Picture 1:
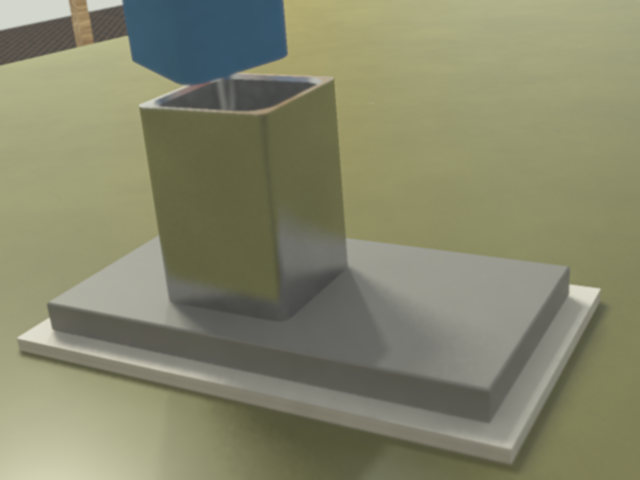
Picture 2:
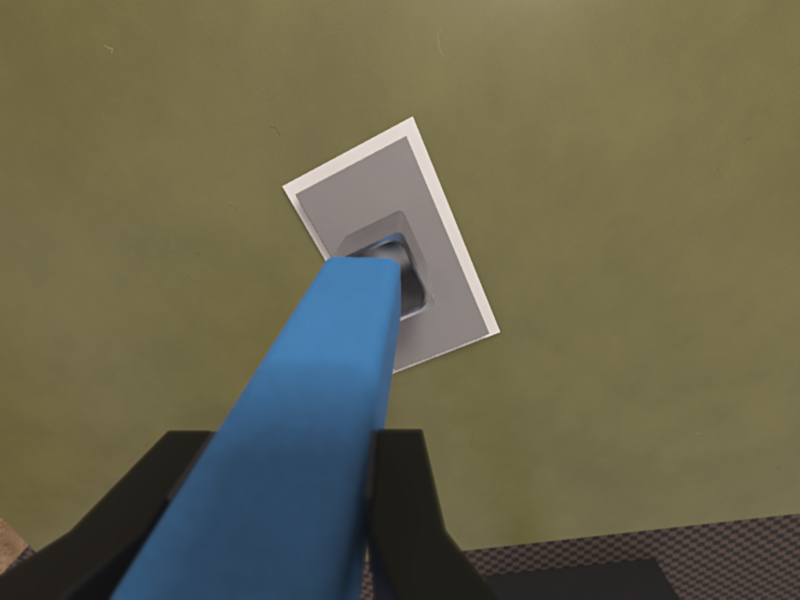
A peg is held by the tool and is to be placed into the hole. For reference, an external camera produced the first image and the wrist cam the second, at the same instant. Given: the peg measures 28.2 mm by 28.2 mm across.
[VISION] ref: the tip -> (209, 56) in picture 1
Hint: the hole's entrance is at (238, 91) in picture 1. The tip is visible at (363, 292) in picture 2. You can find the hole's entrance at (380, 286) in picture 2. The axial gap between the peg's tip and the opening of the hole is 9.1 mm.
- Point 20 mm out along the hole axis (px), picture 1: (228, 3)
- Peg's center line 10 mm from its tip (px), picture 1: (203, 12)
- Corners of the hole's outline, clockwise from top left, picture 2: (329, 269), (398, 237), (429, 303), (365, 330)
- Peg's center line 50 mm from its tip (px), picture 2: (330, 386)
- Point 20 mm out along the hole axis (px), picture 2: (377, 307)
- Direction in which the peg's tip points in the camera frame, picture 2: [0.08, -0.52, 0.85]
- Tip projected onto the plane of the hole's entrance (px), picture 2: (366, 283)
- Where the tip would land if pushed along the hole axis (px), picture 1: (214, 95)
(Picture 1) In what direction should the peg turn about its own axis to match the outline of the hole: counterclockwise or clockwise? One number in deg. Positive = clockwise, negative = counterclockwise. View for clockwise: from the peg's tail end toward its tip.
-25
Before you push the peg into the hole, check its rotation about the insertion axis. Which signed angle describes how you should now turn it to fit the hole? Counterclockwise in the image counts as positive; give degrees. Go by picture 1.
+25°
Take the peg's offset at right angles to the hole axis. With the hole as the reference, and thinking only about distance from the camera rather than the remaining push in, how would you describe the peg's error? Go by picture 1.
Closer to the camera than the target
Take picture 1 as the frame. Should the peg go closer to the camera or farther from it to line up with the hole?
Farther
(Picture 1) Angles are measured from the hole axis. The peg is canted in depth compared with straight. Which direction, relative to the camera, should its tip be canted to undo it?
Toward the camera
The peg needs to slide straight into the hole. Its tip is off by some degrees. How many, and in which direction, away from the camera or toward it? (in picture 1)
8 degrees, away from the camera.
